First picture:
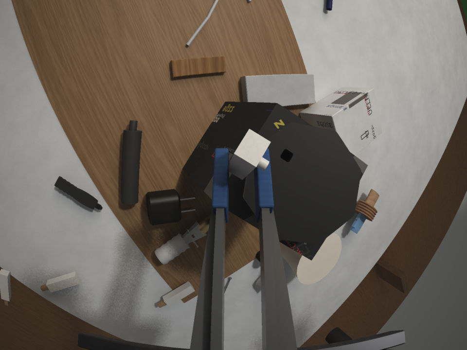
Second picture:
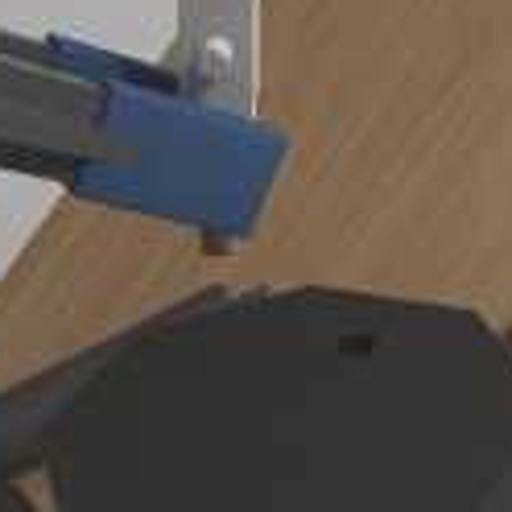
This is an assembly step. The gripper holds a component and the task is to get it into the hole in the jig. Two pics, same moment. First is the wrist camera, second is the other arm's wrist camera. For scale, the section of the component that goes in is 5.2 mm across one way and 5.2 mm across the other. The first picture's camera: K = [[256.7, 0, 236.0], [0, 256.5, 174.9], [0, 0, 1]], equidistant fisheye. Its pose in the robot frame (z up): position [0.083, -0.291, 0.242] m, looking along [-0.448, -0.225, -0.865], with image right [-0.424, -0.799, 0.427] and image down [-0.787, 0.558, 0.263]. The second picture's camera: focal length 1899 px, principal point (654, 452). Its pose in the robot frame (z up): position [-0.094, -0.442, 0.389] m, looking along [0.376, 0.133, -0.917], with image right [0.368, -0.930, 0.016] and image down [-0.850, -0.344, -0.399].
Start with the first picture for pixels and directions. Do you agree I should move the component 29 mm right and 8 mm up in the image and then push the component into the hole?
Not yet. Swing the component's rear end 6.1° left and 7.5° down in the image, pivoting on its leading end. Then make that move, and guide it straight in.
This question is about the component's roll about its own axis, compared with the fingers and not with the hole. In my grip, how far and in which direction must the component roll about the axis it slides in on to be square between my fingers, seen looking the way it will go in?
30.7° counterclockwise
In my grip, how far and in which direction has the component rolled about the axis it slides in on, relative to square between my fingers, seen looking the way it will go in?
30.7° clockwise
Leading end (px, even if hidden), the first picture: (237, 169)
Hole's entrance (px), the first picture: (286, 155)
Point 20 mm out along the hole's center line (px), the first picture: (294, 152)
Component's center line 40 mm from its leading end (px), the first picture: (249, 152)
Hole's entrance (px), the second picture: (354, 344)
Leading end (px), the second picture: (217, 247)
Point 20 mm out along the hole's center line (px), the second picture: (338, 231)
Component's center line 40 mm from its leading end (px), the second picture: (218, 16)
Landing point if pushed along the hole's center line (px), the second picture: (224, 287)
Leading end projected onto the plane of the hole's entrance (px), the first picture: (237, 169)
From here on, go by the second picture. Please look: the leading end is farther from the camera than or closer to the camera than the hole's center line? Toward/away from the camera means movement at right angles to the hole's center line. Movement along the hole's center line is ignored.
Farther
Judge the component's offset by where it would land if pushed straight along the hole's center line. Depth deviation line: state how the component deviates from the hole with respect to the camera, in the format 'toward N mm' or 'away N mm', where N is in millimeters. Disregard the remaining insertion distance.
away 23 mm
